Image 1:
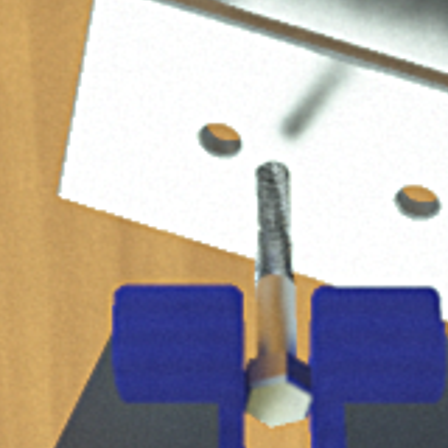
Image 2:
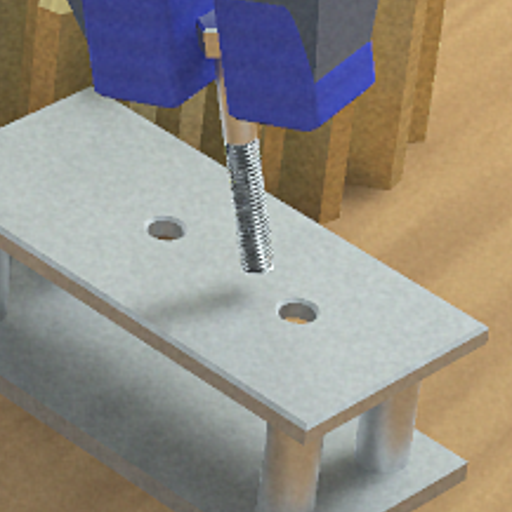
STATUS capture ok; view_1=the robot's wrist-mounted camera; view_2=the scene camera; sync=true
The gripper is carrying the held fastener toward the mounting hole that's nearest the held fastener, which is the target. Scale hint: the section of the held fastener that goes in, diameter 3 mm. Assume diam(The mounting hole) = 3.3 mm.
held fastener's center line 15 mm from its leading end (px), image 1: [275, 310]
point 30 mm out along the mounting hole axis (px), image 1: [110, 420]
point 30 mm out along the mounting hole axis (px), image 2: [335, 18]
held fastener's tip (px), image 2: [257, 268]
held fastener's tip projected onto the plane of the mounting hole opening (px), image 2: [255, 287]
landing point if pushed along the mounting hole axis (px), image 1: [278, 155]
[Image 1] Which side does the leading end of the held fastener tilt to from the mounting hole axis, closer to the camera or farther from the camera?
farther
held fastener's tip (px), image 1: [272, 172]
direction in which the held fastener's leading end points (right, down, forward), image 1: [0.00, -0.66, 0.75]
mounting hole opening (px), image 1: [219, 140]
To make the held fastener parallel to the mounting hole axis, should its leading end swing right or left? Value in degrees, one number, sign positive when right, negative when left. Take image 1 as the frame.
13.8
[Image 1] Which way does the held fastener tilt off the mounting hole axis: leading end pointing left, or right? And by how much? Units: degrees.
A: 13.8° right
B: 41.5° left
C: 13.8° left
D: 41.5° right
C
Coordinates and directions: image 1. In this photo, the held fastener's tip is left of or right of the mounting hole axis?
right
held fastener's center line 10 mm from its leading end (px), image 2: [244, 166]
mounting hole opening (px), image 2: [297, 310]
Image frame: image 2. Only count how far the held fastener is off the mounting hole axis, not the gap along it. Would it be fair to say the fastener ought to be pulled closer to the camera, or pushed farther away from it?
pulled
